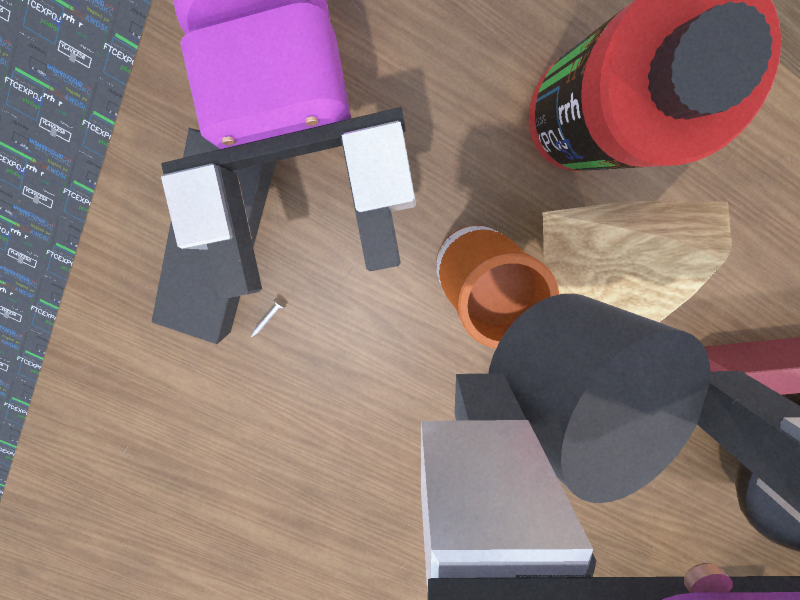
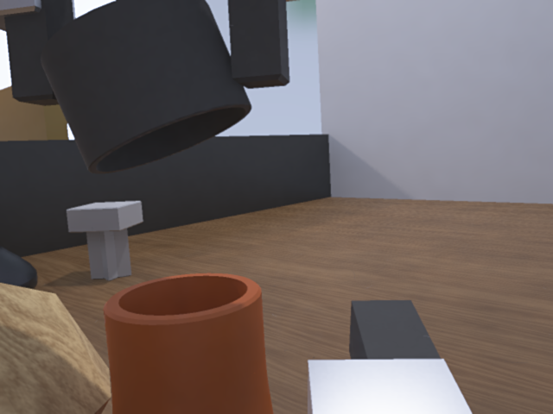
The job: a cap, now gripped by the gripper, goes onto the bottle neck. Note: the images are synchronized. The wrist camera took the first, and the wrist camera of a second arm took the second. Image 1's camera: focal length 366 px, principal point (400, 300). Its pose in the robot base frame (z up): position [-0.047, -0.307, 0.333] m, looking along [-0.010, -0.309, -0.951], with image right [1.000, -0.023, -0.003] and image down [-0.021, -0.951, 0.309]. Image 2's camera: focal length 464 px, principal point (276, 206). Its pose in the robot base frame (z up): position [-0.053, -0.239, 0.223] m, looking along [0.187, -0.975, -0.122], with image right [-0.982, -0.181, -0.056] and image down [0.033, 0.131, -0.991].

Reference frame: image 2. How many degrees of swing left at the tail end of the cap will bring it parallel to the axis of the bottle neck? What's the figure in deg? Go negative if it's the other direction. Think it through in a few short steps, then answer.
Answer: Leading end at (173, 140)
30 mm back along its center line: (131, 43)
If it were straight, that would be at (164, 32)
The difference has a component of 34.7 px left
At about 3.67 px/mm, that's 34.7 / 3.67 = 9.5 mm
Its tail end leans asin(9.5 / 30) = 18° that way, so its leading end points right
Answer: -18
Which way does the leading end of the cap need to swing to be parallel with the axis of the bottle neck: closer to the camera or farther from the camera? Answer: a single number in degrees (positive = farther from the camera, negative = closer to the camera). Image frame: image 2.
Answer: 9
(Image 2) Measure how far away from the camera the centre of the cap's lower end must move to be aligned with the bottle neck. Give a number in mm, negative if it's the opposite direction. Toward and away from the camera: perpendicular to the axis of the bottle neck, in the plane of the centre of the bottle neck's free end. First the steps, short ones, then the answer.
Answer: Image 2: leading end at (173, 140), bottle neck at (184, 293)
Image 1: leading end at (551, 365), bottle neck at (509, 304)
Let g be the gap along the axis, d the offset away from image 2's camera, and s the offset to the right in image 2
s ≈ 0.5 mm
In image 2 it looks 43.2 mm out along the axis: 0.96 g + 0.28 d = 43.2
In image 1 it looks 23.8 mm out along the axis: 0.42 g + 0.86 d - 0.29 s = 23.8
Solving: g = 43.0 mm, d = 6.8 mm
Answer: -6.8
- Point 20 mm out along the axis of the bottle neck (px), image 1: (523, 320)
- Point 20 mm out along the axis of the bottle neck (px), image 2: (178, 223)
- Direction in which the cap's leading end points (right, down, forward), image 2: [0.39, 0.92, 0.04]
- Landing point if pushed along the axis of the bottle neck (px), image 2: (185, 286)
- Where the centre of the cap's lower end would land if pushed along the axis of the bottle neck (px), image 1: (513, 318)
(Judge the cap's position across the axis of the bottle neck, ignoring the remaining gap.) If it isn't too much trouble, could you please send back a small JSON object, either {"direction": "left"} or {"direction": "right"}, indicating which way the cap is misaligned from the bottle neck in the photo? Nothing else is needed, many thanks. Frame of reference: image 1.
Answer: {"direction": "right"}
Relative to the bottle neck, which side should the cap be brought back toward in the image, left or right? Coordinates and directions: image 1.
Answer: Left
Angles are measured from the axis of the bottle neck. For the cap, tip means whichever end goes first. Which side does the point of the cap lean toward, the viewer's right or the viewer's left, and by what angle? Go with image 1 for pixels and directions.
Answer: The viewer's left, 20°
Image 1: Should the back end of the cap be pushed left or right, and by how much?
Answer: Left, 20°
